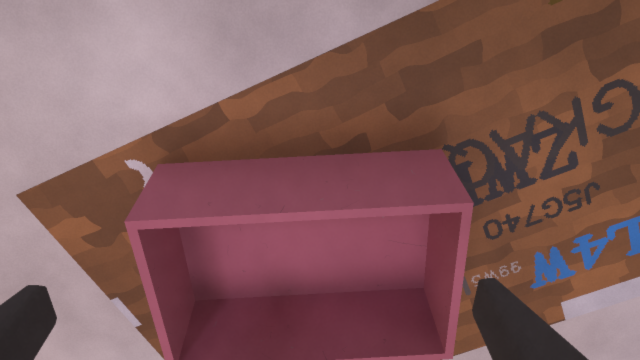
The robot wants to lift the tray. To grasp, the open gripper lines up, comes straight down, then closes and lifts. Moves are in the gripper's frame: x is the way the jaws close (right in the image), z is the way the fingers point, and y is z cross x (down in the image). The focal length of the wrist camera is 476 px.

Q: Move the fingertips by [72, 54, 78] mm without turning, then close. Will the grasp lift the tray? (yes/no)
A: yes

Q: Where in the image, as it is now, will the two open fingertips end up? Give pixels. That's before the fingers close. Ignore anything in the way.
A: [323, 267] and [556, 263]

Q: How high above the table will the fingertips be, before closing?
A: 31 mm

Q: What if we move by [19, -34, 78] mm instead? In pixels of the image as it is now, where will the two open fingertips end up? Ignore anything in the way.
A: [178, 77] and [473, 76]

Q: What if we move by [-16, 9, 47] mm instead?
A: [75, 228] and [384, 224]

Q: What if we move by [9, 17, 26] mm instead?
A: [131, 283] and [467, 278]

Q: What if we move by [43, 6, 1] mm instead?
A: [226, 314] and [627, 307]

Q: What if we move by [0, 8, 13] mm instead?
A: [80, 290] and [456, 284]
